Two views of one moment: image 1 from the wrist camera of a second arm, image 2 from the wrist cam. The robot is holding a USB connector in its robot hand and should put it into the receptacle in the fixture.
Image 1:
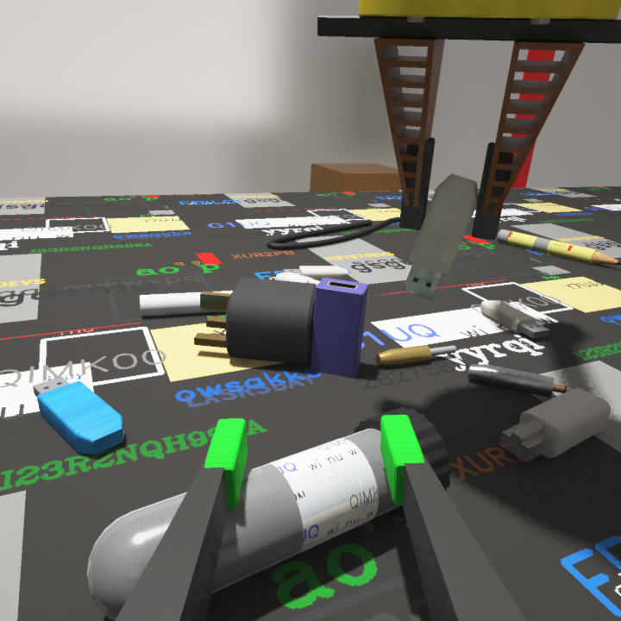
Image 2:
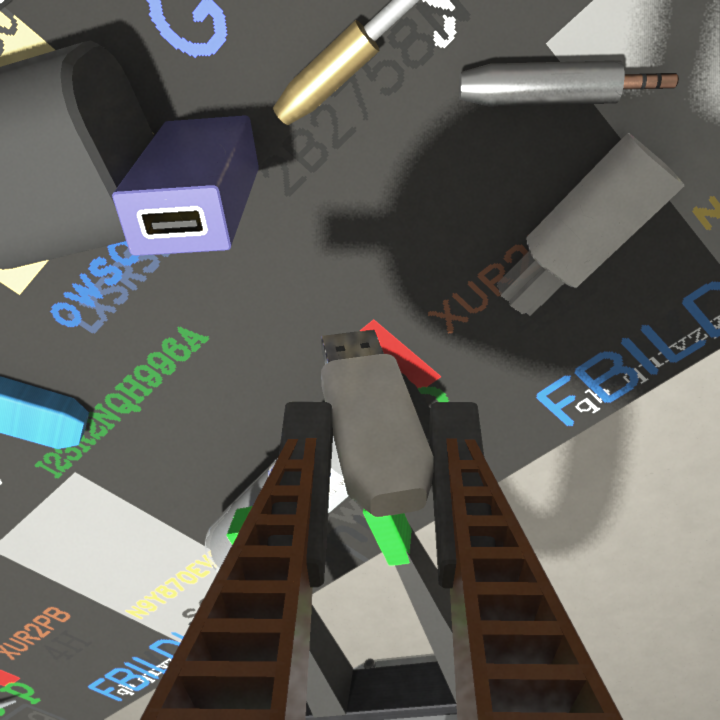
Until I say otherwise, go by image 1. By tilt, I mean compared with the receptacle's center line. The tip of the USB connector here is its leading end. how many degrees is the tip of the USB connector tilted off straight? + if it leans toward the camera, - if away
-2°
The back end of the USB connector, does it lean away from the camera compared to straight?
No
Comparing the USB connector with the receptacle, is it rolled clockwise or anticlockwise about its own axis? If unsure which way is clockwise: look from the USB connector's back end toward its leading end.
Clockwise
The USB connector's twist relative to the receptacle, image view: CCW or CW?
CW
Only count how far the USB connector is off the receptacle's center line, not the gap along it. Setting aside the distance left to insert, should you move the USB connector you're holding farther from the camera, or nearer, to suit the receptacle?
Farther
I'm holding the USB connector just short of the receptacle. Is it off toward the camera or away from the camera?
It's off toward the camera.
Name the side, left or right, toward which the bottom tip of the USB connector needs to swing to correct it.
right
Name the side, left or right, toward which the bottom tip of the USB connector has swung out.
left
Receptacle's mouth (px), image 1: (342, 285)
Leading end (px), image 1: (417, 293)
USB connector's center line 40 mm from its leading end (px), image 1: (456, 197)
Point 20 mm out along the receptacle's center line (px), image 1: (346, 243)
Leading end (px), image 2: (348, 340)
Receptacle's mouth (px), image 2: (172, 222)
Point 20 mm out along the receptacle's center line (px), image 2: (147, 270)
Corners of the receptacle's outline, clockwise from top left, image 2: (140, 213), (198, 209), (204, 231), (146, 235)
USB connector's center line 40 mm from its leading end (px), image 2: (389, 471)
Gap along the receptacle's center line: 10.5 mm
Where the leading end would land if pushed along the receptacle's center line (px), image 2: (349, 313)
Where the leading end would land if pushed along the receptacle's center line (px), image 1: (414, 317)
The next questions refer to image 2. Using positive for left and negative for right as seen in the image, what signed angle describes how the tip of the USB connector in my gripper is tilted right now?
12°
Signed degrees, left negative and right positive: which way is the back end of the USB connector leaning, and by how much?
+12°
